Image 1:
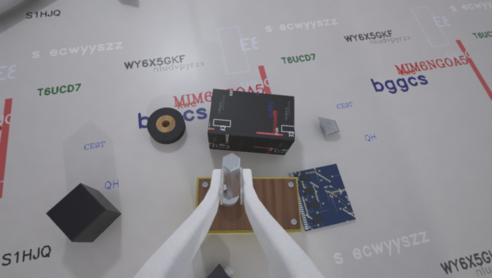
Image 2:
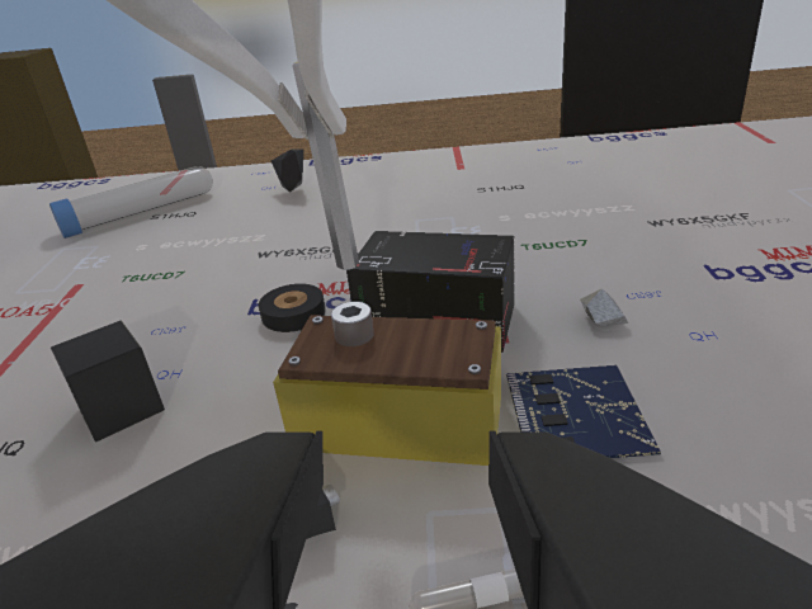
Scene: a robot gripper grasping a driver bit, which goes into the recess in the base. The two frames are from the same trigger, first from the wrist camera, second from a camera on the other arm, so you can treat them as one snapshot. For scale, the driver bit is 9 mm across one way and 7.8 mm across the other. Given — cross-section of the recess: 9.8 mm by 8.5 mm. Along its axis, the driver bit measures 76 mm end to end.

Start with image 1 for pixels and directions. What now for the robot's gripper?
Swing the driver bit's upper end 3° to the right, pivoting on its tip. Turn it 5° anticlockwise, as seen from its upper end. Shift the driver bit 2.9 mm to the left and 2.5 mm toward the top of the picture. Then push it straight in.
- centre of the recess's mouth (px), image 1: (228, 193)
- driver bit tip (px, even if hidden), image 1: (233, 192)
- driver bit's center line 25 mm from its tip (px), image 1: (233, 184)
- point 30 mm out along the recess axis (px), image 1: (229, 186)
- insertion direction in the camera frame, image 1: [-0.08, 0.37, 0.93]
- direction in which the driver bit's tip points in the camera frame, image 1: [-0.02, 0.37, 0.93]
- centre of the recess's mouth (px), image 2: (350, 311)
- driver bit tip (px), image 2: (348, 265)
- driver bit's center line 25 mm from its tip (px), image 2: (335, 206)
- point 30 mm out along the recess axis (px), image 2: (340, 246)
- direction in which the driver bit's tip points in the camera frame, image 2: [0.14, 0.85, 0.50]
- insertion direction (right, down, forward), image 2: [0.09, 0.85, 0.51]
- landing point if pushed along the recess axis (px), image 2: (355, 315)
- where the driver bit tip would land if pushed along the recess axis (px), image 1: (232, 197)

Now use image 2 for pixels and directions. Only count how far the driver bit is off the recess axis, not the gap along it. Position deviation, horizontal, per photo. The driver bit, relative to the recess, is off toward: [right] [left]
Right

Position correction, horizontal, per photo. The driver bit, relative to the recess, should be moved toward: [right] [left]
Left
